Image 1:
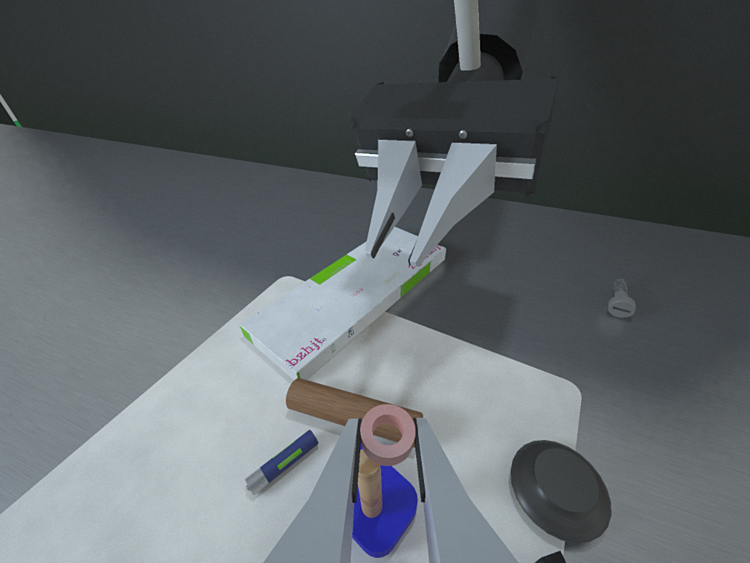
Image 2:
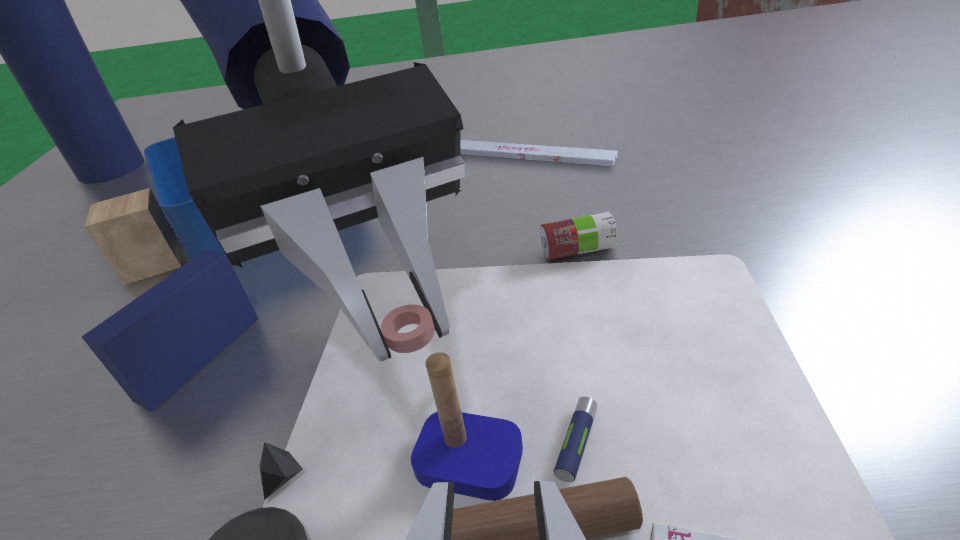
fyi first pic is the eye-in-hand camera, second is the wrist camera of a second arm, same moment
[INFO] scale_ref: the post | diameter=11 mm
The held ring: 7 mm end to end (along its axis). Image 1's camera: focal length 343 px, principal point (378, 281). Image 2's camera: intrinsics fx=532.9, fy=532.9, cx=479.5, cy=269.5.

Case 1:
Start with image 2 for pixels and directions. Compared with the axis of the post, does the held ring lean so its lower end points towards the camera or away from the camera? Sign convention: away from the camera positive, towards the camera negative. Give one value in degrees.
1
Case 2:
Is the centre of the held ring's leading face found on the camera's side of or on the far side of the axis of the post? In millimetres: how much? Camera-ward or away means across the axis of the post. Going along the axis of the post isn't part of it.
Camera's side, 1.4 mm
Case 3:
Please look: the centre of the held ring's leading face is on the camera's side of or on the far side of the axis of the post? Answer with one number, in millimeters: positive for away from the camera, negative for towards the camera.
-1.4
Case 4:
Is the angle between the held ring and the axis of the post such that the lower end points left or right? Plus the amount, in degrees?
Right, 2°
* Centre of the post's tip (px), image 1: (367, 461)
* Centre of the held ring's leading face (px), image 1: (387, 438)
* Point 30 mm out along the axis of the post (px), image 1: (363, 426)
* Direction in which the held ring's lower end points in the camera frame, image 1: [-0.02, 0.76, 0.64]
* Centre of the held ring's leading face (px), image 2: (410, 334)
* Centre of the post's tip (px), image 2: (437, 361)
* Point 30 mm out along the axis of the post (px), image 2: (425, 310)
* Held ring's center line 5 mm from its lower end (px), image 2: (407, 325)
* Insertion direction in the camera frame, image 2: [0.11, 0.79, 0.61]
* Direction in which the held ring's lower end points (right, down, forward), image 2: [0.15, 0.77, 0.62]
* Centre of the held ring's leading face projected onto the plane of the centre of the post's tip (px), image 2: (419, 369)
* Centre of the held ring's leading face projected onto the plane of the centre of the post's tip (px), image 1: (387, 461)
